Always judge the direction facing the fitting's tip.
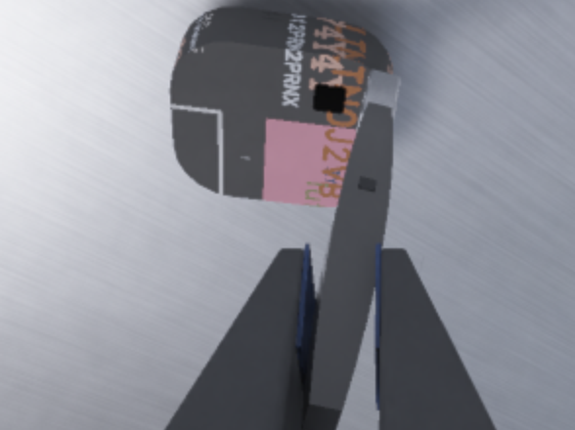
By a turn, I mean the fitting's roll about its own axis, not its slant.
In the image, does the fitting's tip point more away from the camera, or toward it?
away
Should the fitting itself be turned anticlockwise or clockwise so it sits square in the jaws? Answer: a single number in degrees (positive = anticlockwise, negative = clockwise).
-13
